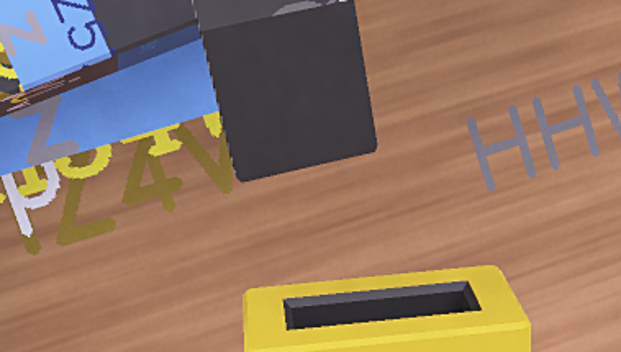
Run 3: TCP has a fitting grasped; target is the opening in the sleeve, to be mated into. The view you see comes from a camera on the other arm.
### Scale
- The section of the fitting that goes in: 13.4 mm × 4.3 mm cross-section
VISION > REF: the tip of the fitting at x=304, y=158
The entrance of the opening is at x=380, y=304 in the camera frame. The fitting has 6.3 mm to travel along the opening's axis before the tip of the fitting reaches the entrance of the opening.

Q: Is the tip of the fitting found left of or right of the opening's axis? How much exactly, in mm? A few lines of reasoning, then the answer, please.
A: Leading end at x=304, y=158, opening at x=380, y=304
Gap along the axis ≈ 6.3 mm
Pushed straight in, it lands at x=310, y=221
Its miss has a component of 62.6 px left
Scale that way ≈ 11.34 px/mm
Offset = 62.6 / 11.34 = 5.5 mm
Answer: 5.5 mm left
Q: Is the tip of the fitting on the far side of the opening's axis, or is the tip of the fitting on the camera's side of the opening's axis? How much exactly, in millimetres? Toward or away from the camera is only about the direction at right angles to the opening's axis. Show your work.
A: Leading end at x=304, y=158, opening at x=380, y=304
Gap along the axis ≈ 6.3 mm
Pushed straight in, it lands at x=310, y=221
Its miss has a component of 86.9 px away from the camera
Scale that way ≈ 4.09 px/mm
Offset = 86.9 / 4.09 = 21.2 mm
Answer: 21.2 mm to the far side
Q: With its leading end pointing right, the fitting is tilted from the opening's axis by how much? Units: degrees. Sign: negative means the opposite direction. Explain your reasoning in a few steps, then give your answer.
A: Leading end at x=304, y=158
10 mm back along its center line: x=284, y=56
If it were straight, that would be at x=294, y=50
The difference has a component of 10.6 px left
At about 11.23 px/mm, that's 10.6 / 11.23 = 0.9 mm
Its rear end leans asin(0.9 / 10) = 5° that way, so its leading end points right
Answer: 5
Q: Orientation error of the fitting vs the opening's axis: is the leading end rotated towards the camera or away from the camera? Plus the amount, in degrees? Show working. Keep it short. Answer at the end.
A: If it were straight, the fitting would be seen about 74° from end-on
It's seen about 65° from end-on
Its rear end leans 74 - 65 = 9° towards the camera, so its leading end points away from the camera
Answer: 9 deg away
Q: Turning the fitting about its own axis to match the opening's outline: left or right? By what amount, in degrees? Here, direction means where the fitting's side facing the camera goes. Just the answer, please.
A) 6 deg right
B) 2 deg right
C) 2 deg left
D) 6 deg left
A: D
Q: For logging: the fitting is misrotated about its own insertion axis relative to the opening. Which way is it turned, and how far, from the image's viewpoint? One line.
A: counterclockwise 6 degrees
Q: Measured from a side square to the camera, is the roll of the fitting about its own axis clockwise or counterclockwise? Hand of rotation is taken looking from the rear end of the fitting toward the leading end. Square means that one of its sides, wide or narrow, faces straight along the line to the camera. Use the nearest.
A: counterclockwise
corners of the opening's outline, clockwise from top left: x=290, y=300, x=462, y=283, x=473, y=308, x=293, y=326
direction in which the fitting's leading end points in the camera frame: [0.12, 0.80, 0.59]
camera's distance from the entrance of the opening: 9.8 cm
